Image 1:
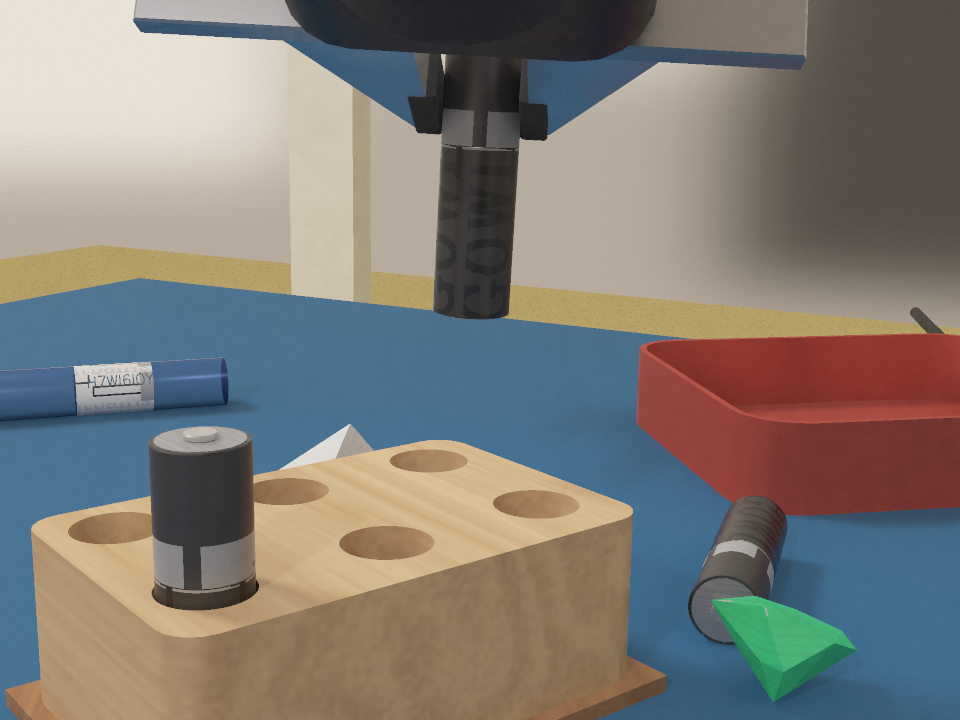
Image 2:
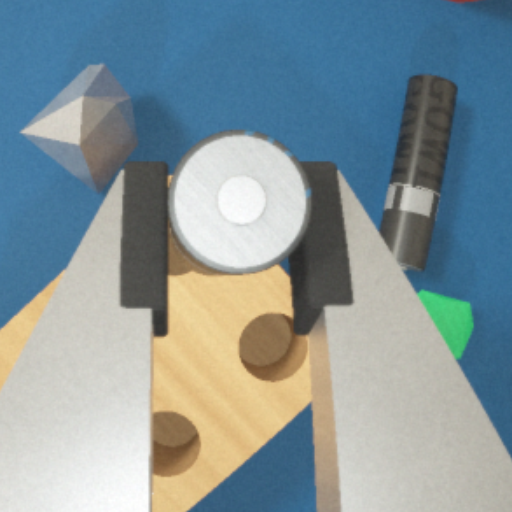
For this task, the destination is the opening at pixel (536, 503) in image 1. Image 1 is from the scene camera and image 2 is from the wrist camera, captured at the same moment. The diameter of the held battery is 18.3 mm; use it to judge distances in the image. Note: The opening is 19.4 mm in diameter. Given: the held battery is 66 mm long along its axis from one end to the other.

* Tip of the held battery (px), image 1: [470, 312]
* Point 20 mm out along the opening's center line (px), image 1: [538, 417]
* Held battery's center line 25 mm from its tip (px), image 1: [476, 208]
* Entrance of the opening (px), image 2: [273, 347]
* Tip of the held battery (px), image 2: [211, 234]
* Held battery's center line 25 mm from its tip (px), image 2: [219, 225]
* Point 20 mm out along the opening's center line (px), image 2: [281, 355]
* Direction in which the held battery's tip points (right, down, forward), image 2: [0.00, 0.13, 0.99]
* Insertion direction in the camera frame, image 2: [0.04, 0.13, 0.99]
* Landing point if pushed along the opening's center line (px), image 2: [209, 243]
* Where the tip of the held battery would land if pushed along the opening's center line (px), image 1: [468, 463]
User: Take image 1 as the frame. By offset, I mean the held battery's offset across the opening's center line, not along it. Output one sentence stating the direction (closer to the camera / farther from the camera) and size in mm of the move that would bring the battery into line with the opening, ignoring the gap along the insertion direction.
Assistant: Move it 29.7 mm closer to the camera.
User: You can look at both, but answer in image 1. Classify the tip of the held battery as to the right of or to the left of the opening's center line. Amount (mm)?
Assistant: 16.1 mm left
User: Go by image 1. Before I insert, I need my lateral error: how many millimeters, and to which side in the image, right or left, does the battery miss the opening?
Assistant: 16.1 mm, left
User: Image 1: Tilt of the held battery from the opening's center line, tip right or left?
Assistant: Left
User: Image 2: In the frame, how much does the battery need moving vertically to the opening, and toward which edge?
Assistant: 28.9 mm, toward the bottom edge
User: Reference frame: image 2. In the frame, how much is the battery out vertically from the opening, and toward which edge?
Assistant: 28.9 mm, toward the top edge
